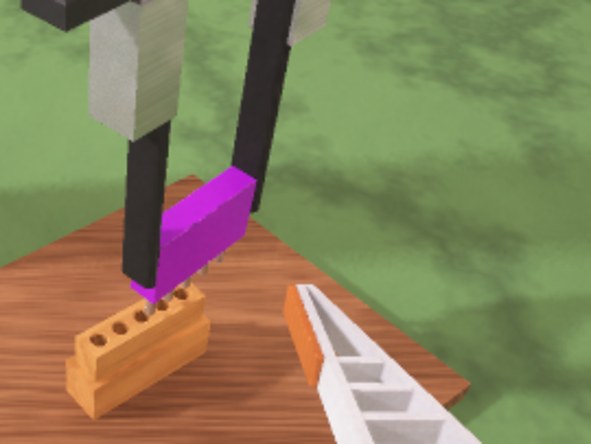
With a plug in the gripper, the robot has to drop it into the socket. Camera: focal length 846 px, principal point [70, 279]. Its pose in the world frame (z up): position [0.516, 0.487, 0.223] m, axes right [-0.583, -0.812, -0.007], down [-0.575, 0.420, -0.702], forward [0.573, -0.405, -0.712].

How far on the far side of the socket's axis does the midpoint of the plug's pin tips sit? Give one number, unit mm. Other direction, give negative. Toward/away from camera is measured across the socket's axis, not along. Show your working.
Bottom at [185, 284], socket at [141, 315]
Gap along the axis ≈ 3.5 mm
Pushed straight in, it lands at [184, 292]
Its miss has a component of 27.7 px to the far side
Scale that way ≈ 2.39 px/mm
Offset = 27.7 / 2.39 = 11.6 mm
Answer: 11.6

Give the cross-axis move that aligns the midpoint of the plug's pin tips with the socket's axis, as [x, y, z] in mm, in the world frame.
[0.2, 16.7, 0.0]

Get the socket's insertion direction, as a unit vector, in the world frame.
[0.00, 0.00, -1.00]

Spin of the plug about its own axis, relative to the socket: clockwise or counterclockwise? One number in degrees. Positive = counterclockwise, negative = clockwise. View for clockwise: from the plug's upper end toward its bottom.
8

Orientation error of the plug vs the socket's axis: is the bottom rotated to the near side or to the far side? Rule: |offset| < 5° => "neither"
neither

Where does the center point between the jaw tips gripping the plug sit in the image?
[192, 240]

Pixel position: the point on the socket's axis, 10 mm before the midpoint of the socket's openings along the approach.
[143, 292]

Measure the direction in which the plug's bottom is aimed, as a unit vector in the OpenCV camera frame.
[-0.01, 0.68, 0.74]

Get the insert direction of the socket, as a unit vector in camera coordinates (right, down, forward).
[0.01, 0.70, 0.71]

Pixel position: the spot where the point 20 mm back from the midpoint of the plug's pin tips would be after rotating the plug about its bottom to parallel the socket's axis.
[191, 236]
